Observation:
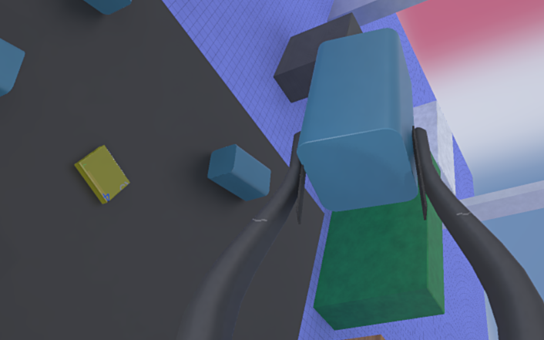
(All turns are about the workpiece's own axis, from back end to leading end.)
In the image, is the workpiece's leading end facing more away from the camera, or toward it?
away

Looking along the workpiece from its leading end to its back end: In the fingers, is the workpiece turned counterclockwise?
no
